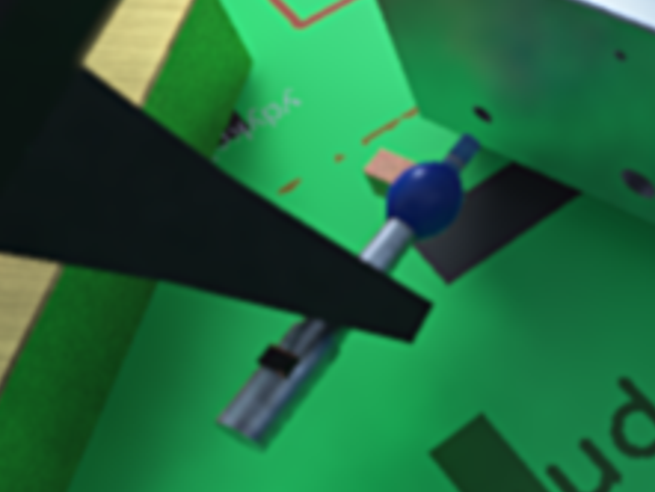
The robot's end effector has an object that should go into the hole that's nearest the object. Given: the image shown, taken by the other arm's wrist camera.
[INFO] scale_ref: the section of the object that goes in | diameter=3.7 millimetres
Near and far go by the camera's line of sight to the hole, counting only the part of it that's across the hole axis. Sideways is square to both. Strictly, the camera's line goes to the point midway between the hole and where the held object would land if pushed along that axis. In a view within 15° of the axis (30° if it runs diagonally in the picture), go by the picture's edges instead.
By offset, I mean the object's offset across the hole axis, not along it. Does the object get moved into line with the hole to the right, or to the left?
left
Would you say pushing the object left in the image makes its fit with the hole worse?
No
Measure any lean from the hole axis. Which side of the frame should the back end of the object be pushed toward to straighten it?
Left
